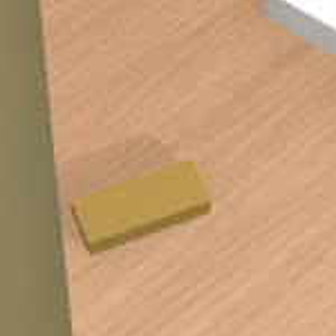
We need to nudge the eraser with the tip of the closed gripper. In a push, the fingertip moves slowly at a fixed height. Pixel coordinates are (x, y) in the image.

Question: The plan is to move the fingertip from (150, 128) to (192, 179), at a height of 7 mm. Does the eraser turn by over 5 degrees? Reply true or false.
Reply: true

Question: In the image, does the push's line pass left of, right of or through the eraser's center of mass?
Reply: Right of it

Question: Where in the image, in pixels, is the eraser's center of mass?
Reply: (140, 206)

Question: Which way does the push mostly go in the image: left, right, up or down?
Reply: down
